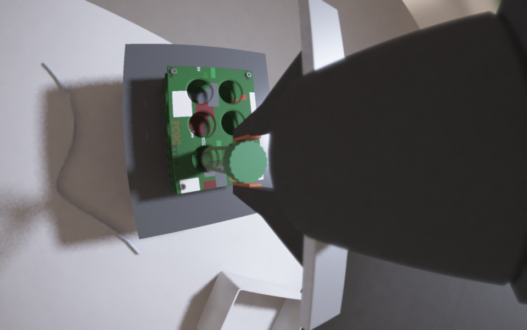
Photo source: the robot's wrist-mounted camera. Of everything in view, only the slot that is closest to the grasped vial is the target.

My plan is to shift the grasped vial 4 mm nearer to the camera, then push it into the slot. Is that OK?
Not yet. Swing the grasped vial's rear end 4 degrees toward the top of the picture, pivoting on its tip. Then make that move, and push it straight in.
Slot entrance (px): (205,158)
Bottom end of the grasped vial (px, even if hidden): (212,158)
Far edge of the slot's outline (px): (217,157)
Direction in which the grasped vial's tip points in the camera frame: [-0.54, -0.08, 0.84]
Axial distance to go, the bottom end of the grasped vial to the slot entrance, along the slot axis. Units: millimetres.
Can't tell exactly from this far: roughly 0 to 14 mm. A closer look would help.
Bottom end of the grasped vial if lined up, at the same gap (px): (207,158)
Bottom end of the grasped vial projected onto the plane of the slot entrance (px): (209,158)
